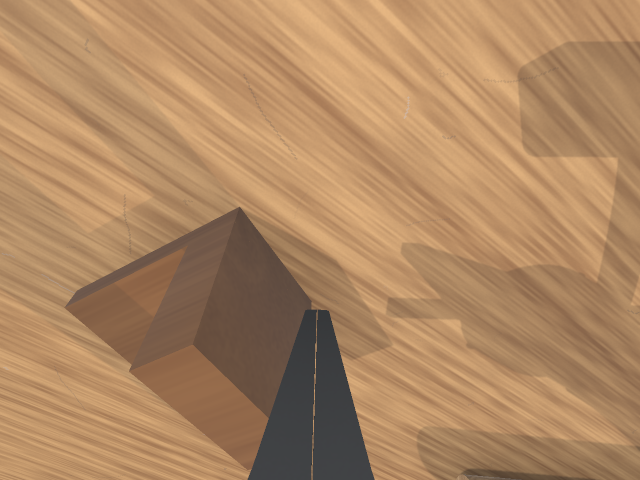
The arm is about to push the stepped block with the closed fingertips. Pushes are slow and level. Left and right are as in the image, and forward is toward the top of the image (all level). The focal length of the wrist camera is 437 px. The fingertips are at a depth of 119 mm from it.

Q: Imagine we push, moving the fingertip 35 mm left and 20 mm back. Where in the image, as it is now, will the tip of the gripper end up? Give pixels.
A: (199, 362)

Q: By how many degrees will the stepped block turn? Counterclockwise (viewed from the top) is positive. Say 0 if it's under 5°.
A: 11
